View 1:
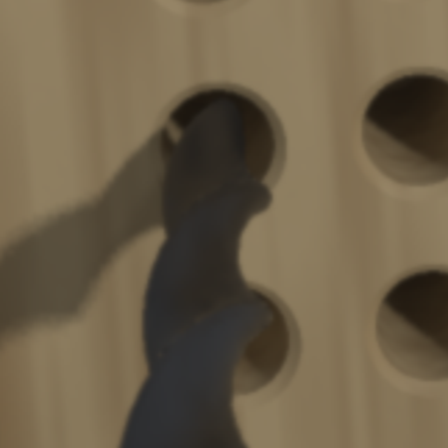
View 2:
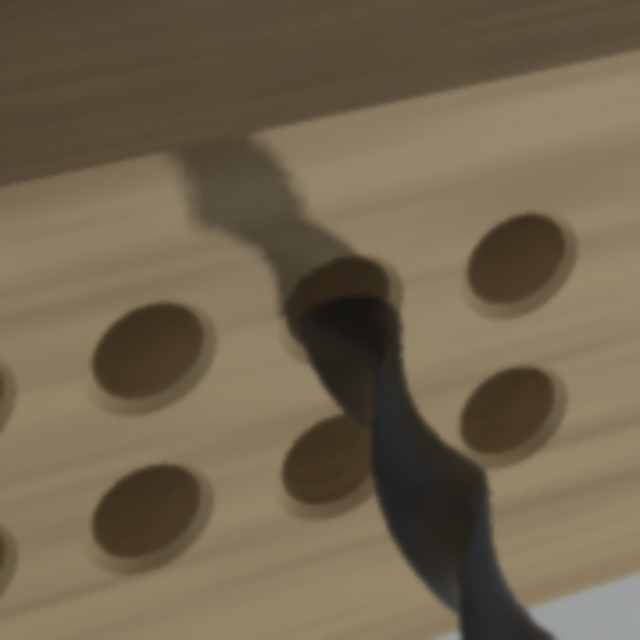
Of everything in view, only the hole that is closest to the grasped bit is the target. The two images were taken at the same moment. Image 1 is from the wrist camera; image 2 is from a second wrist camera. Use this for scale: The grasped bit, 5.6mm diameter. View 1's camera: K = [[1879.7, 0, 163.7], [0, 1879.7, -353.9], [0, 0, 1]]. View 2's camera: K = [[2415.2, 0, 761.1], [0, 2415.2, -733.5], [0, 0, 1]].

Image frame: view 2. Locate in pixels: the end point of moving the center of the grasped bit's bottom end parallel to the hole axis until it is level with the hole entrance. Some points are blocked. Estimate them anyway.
[343, 312]

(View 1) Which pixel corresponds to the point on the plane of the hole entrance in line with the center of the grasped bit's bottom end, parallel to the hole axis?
[221, 147]

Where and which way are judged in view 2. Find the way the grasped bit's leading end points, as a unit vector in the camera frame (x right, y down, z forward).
[-0.45, -0.22, 0.86]

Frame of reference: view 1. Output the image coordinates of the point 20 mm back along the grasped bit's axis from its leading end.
[208, 303]

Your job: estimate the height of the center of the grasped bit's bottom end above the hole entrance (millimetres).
0.2 mm

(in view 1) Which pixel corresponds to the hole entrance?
[217, 149]

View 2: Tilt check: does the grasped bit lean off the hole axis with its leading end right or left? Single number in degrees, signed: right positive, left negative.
-2

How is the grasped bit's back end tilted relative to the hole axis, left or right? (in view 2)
Right

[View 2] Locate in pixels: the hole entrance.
[341, 310]

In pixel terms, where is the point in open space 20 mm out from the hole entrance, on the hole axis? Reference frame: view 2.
[456, 568]

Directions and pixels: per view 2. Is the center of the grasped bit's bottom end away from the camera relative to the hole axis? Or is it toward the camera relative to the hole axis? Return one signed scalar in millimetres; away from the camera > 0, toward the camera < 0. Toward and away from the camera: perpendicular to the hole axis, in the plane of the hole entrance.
0.2

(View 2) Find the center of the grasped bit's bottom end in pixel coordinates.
[344, 315]

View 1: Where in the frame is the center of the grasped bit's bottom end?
[221, 148]

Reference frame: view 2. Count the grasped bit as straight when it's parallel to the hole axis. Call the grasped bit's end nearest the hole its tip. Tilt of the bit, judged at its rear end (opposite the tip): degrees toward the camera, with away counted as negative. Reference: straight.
3°

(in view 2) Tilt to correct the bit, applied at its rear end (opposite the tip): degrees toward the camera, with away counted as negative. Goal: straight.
-3°

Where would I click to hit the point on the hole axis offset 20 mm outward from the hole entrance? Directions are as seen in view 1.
[231, 305]
